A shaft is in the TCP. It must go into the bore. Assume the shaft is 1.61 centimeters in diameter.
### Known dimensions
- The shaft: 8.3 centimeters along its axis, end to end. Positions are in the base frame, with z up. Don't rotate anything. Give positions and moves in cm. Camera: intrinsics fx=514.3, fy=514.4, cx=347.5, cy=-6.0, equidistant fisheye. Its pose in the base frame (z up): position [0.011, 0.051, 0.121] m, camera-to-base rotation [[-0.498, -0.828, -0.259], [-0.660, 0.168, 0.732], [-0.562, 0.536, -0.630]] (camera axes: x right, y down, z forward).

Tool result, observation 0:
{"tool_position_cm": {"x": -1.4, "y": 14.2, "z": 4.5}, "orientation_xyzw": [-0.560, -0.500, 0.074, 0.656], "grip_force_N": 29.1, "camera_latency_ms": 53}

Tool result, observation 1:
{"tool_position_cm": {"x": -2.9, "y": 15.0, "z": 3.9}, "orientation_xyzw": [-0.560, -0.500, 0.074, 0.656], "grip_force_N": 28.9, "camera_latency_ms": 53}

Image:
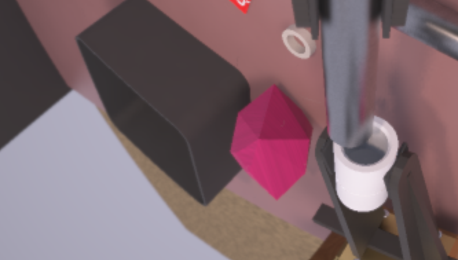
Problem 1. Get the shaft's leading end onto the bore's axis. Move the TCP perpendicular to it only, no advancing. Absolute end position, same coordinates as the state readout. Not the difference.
{"x": -3.3, "y": 14.5, "z": 3.9}

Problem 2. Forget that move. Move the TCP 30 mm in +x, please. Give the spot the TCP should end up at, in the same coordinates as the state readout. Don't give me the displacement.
{"x": 0.1, "y": 15.0, "z": 3.9}
